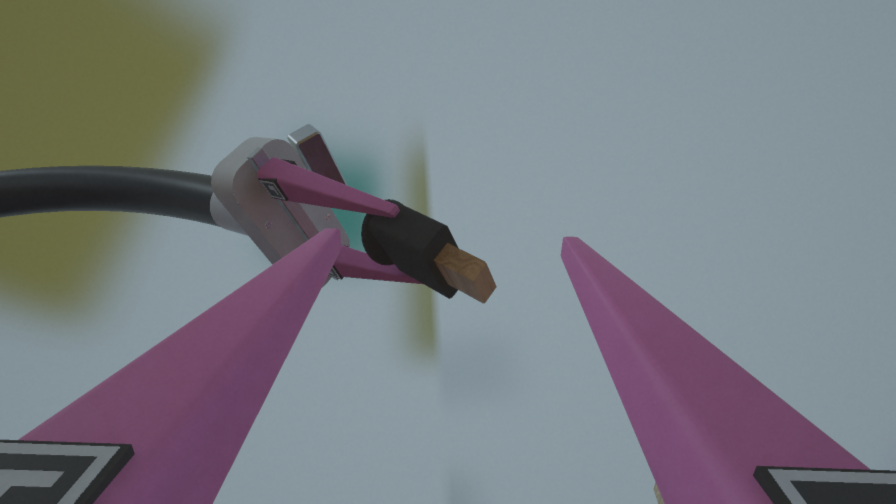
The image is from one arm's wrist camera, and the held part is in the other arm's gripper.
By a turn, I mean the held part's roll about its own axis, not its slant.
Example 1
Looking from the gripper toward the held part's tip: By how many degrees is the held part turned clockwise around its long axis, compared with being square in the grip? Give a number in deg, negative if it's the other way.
8

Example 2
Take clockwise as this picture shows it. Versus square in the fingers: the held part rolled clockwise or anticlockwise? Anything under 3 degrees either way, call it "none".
anticlockwise

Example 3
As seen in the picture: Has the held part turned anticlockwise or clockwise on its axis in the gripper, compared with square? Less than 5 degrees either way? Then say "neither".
anticlockwise
